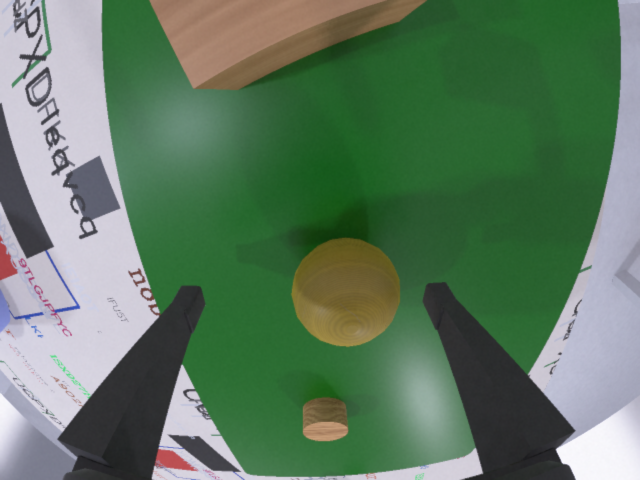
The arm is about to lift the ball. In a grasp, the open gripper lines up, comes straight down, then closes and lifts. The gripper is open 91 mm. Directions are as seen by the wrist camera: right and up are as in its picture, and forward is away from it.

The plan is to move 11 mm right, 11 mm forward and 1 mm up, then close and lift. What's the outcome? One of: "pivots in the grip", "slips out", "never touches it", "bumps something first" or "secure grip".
secure grip
